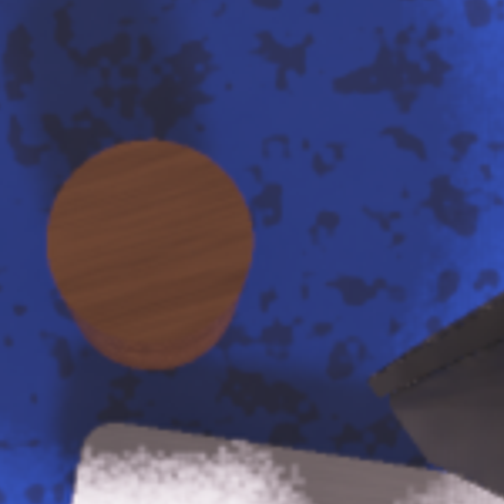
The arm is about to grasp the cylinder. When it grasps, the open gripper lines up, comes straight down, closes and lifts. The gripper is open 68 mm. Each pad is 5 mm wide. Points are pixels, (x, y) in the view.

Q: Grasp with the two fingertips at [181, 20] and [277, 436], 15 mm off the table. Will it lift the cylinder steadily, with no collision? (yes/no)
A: no
